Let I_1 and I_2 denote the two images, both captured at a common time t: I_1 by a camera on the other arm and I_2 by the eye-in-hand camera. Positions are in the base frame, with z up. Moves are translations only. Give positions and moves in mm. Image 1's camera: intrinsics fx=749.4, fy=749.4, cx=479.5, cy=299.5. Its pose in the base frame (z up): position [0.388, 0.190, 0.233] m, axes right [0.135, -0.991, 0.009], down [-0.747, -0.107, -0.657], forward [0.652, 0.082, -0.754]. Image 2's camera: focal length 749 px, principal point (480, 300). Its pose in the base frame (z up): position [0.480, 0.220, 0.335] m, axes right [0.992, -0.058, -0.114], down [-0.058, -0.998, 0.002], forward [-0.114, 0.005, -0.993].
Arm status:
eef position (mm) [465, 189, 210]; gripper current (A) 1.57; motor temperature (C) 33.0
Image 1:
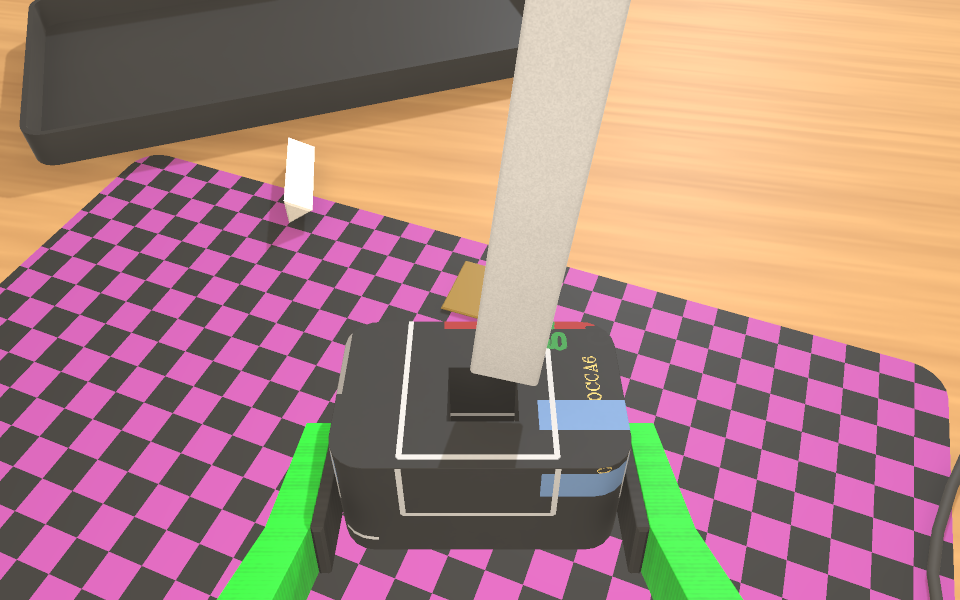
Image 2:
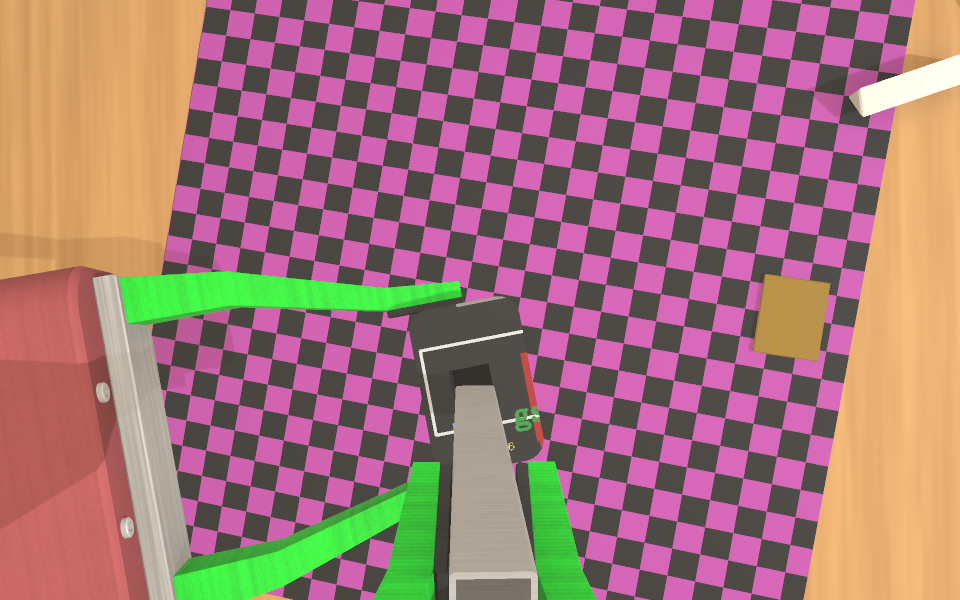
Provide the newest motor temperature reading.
33.0 C
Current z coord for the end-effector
210 mm
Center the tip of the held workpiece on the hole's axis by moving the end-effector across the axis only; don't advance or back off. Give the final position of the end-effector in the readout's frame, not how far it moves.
[464, 193, 210]
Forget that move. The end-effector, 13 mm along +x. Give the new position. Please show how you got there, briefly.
Now at [465, 189, 210]
Move by [13, 0, 0]
x: 465 + 13 = 478
y: 189 + 0 = 189
z: 210 + 0 = 210
Answer: [478, 189, 210]
